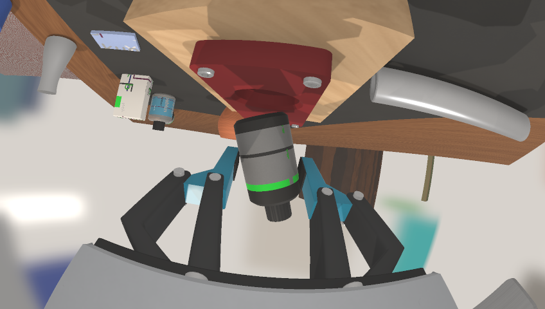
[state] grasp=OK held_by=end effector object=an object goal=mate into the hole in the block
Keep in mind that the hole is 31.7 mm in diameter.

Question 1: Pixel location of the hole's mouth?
(266, 101)
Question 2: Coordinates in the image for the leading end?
(259, 116)
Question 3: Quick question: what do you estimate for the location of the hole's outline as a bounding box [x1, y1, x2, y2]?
[234, 90, 298, 109]
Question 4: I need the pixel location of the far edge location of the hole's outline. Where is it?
(265, 107)
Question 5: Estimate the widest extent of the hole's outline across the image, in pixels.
65
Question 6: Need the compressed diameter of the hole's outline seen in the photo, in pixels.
16
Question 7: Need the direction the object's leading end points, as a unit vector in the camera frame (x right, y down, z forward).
[-0.19, -0.97, -0.16]
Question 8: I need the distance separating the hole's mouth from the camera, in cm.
10.1 cm
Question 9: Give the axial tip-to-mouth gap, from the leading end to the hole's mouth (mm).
6
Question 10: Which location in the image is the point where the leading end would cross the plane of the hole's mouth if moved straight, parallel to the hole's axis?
(261, 105)
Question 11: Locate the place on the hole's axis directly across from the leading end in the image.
(264, 113)
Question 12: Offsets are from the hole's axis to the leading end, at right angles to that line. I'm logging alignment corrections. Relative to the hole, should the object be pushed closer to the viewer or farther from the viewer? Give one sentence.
It should be pushed closer to the viewer.
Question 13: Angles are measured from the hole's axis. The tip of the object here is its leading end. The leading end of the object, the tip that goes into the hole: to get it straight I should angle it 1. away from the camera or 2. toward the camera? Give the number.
1
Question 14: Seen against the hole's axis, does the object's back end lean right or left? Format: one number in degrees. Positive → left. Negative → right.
-19.5
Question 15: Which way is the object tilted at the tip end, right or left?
Left
